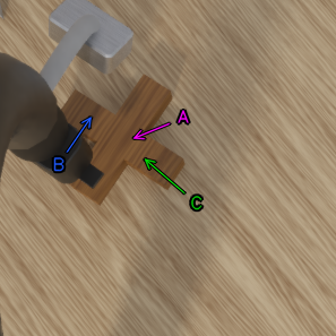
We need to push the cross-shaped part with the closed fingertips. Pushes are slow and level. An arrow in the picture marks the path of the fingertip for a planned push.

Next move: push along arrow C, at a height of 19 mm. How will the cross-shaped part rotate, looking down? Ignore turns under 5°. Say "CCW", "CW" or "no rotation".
no rotation
